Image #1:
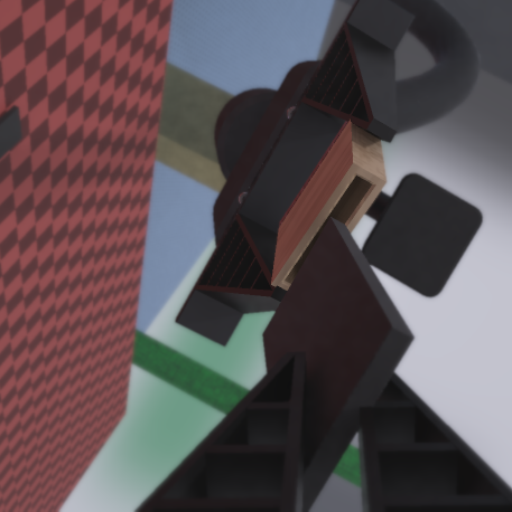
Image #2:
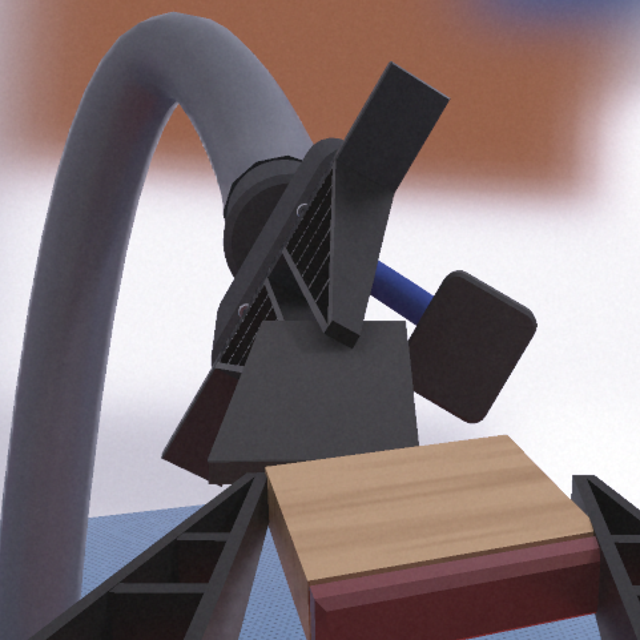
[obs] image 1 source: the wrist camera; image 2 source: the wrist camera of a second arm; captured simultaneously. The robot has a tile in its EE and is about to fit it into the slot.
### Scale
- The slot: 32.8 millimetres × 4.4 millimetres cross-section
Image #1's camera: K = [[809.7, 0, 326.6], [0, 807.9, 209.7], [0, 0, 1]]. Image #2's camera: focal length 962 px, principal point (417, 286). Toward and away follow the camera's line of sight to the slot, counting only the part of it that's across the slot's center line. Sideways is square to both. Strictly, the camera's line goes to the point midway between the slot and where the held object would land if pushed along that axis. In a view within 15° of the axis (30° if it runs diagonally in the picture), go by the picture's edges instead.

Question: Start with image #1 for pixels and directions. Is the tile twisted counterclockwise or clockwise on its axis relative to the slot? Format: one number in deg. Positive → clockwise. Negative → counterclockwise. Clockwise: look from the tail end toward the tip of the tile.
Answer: -1
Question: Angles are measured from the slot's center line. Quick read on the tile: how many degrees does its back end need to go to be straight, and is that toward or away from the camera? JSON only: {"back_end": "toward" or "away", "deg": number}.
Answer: {"back_end": "away", "deg": 14}
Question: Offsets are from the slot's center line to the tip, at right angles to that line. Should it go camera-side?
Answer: Yes.
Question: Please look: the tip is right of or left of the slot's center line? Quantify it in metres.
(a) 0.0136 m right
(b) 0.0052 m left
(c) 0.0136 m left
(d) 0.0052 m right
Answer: b
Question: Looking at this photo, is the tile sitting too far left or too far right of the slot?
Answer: It's sitting too far left.
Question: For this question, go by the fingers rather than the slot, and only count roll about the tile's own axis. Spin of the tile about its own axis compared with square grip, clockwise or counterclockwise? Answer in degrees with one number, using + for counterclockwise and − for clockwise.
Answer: -31
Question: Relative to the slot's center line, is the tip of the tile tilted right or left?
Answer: left
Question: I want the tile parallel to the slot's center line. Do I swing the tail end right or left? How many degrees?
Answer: 7° left
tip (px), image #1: (303, 279)
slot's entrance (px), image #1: (327, 235)
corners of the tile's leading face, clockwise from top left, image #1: (330, 216), (345, 224), (276, 341), (262, 333)
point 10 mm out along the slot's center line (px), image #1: (326, 255)
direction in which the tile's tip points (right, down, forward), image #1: [-0.12, -0.21, 0.97]
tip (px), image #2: (314, 472)
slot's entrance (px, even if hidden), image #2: (390, 477)
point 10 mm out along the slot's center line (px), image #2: (373, 450)
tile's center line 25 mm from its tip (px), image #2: (323, 409)
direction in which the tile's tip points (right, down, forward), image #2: [0.04, 0.25, -0.97]
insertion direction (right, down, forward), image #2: [0.31, 0.26, -0.92]
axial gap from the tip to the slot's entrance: 0.0055 m
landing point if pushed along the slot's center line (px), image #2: (322, 488)
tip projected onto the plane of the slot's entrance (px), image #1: (304, 267)
